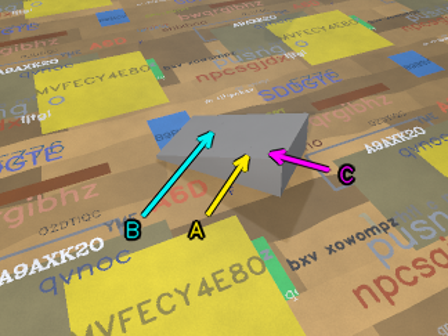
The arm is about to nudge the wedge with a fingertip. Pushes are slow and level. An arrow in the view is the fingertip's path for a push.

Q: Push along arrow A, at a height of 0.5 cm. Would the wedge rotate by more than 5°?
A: No.
